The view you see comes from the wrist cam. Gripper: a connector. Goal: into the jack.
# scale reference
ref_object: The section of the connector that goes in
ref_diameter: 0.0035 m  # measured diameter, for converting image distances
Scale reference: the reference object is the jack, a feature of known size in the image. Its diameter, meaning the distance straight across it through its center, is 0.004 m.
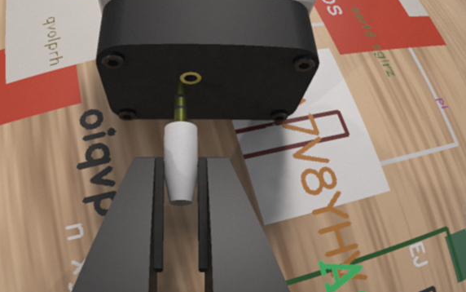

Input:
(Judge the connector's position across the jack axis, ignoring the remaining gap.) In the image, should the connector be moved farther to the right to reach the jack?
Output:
Yes
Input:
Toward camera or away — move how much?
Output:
4 mm away from the camera.
